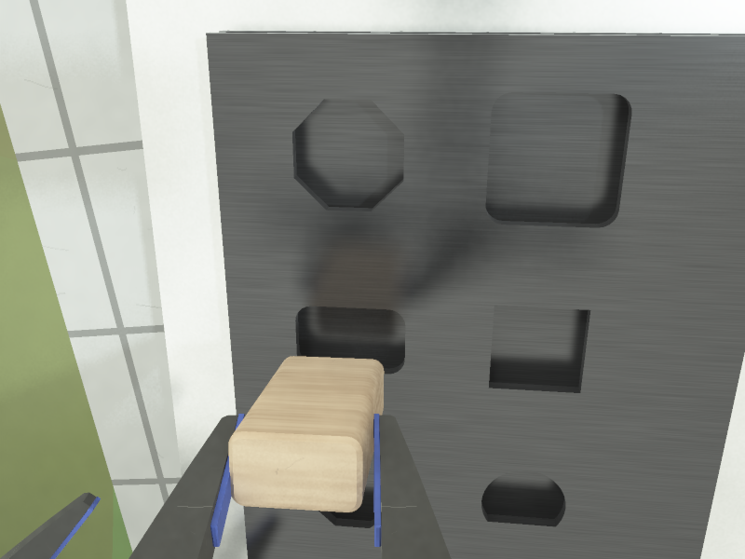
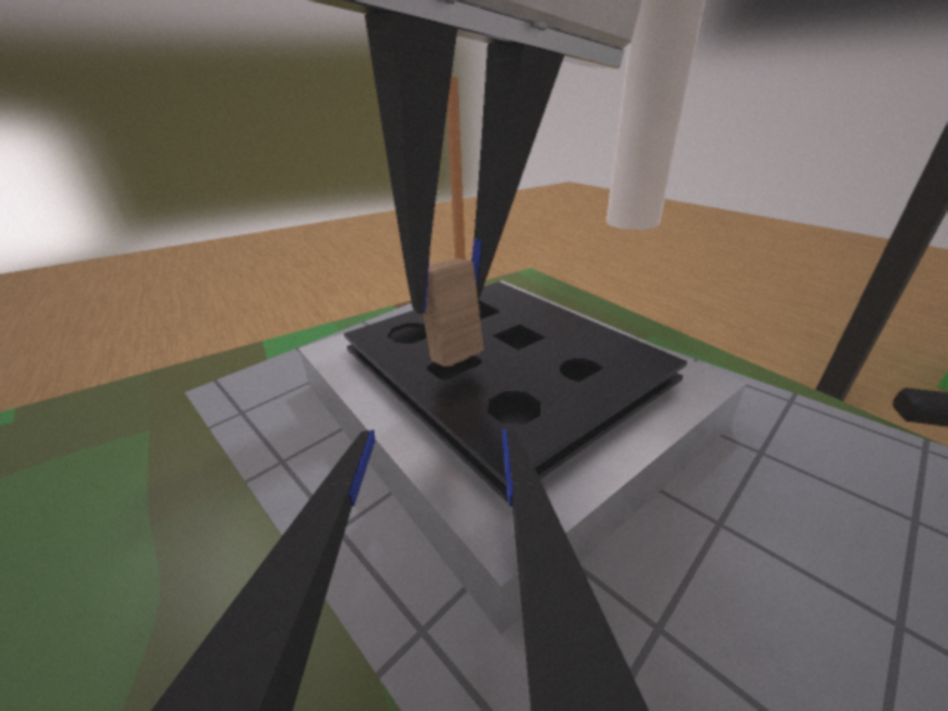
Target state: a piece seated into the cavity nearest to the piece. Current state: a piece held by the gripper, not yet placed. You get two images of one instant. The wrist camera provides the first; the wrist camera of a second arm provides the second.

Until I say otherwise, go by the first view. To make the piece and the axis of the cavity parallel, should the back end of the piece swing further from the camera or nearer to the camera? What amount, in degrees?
9° further
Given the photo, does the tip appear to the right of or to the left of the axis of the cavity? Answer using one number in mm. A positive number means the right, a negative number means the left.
0
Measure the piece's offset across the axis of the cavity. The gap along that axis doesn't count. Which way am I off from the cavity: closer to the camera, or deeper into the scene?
Deeper into the scene.
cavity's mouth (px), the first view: (350, 340)
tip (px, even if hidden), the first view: (333, 385)
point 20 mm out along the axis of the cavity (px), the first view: (335, 386)
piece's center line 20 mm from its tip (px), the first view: (316, 424)
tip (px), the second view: (457, 355)
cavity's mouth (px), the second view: (454, 364)
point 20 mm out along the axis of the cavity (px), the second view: (452, 325)
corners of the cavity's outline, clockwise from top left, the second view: (423, 366), (465, 349), (485, 362), (442, 381)
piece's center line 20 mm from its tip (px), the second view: (451, 311)
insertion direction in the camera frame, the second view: [0.03, 0.85, 0.52]
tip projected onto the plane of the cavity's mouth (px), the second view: (458, 372)
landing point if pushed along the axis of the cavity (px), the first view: (339, 366)
